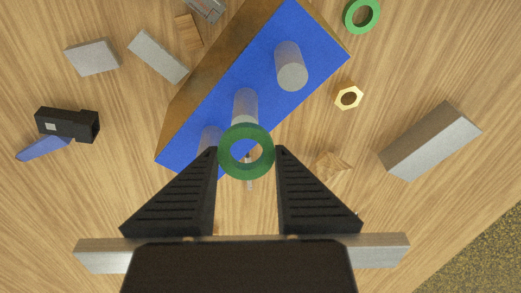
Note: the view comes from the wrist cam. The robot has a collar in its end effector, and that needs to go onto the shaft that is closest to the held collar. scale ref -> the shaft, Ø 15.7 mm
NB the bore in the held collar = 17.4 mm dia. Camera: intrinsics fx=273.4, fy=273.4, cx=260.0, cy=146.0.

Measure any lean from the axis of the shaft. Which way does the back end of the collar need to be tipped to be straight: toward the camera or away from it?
The back end needs to be tipped away from the camera.
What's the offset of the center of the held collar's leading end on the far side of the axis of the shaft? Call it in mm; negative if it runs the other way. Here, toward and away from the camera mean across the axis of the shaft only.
0.8
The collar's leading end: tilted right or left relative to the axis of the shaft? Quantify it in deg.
Left, 0.6°
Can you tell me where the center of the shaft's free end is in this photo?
(244, 126)
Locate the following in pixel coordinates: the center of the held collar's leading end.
(246, 148)
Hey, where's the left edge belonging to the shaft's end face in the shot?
(231, 125)
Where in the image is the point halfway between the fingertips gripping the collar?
(246, 152)
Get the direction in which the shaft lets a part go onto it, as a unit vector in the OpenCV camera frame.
[-0.01, -0.63, 0.77]
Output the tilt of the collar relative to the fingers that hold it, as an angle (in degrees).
19.6°
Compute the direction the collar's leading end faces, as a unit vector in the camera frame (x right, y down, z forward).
[-0.04, -0.39, 0.92]
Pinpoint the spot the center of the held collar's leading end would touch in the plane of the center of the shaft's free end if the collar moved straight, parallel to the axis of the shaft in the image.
(247, 127)
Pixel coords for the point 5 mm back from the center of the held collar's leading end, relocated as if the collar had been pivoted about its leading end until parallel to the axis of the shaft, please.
(246, 154)
